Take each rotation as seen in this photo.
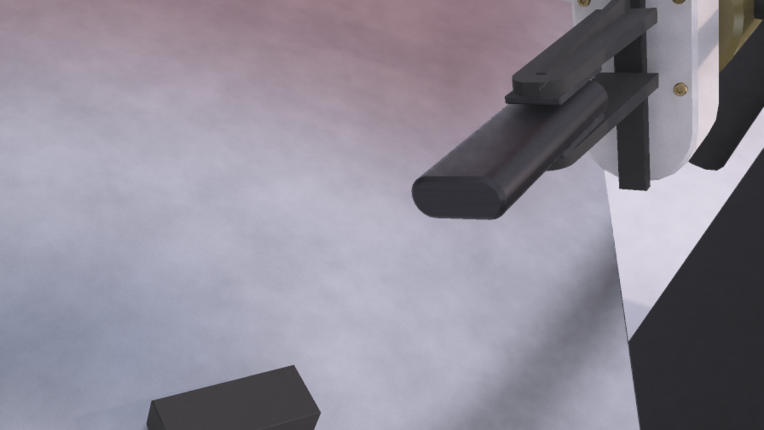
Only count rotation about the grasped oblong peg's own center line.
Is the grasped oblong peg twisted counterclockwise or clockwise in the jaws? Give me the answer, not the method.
Counterclockwise
